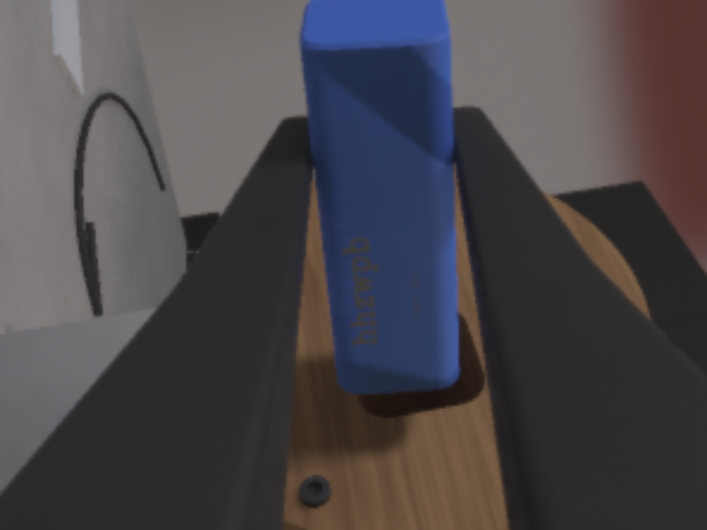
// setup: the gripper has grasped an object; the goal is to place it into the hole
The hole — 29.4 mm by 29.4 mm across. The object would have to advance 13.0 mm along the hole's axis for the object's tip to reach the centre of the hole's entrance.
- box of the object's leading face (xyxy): [340, 313, 457, 395]
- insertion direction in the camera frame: [0.02, 0.77, 0.64]
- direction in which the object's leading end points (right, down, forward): [0.04, 0.87, 0.49]
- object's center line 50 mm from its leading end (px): (383, 153)
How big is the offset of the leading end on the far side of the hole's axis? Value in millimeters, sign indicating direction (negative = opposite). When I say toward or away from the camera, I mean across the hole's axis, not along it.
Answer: -8.2
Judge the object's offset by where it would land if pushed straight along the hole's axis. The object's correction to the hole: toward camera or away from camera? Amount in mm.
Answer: Away from camera, 8.2 mm.
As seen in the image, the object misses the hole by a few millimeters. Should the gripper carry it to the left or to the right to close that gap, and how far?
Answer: To the right, 3.8 mm
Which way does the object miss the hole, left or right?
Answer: left
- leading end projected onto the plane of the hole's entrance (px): (399, 388)
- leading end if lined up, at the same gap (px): (413, 322)
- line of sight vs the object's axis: 48°
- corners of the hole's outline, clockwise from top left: (343, 322), (460, 301), (492, 398), (363, 423)
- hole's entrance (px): (414, 359)
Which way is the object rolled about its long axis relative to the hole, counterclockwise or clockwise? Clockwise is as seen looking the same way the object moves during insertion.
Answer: clockwise
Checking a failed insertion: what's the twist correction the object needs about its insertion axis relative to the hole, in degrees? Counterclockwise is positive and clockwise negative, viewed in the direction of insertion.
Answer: 9°
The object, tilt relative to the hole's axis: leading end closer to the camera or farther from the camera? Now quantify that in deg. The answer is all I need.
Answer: closer, 10°
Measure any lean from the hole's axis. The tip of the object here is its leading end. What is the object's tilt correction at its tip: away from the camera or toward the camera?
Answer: The tip needs 10° away from the camera.
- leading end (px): (397, 352)
